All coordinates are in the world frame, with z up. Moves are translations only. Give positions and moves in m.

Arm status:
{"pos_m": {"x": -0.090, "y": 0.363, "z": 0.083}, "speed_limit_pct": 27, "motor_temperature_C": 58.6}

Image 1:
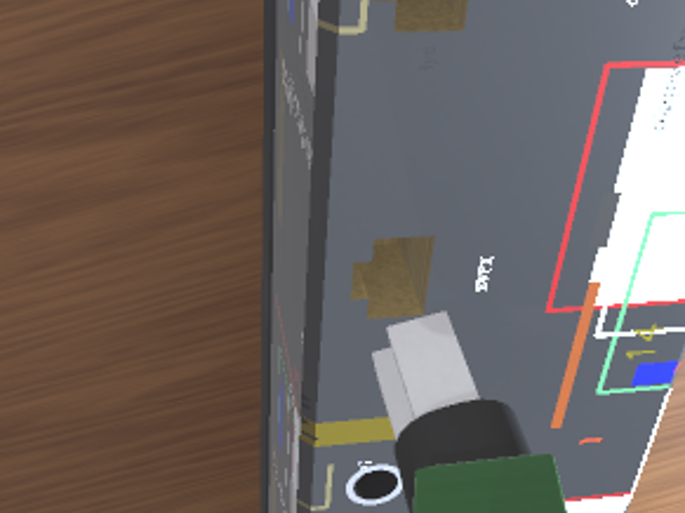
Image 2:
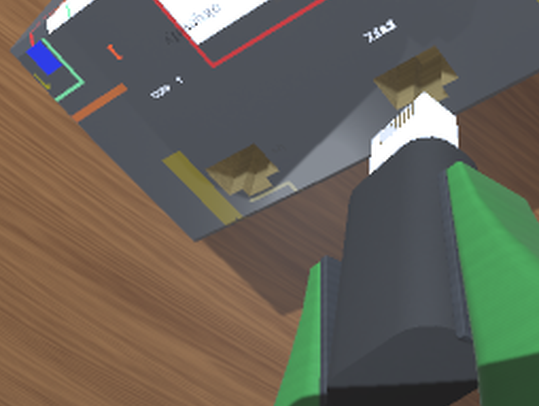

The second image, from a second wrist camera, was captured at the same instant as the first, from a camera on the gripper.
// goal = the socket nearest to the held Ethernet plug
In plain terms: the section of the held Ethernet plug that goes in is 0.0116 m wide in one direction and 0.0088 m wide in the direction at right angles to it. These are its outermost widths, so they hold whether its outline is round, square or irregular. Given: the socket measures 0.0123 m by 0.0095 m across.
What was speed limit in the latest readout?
27%
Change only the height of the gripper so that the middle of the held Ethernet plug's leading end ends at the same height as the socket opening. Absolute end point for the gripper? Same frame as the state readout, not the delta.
{"x": -0.090, "y": 0.363, "z": 0.070}
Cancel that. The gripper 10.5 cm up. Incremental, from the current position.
{"x": 0.000, "y": 0.000, "z": 0.105}
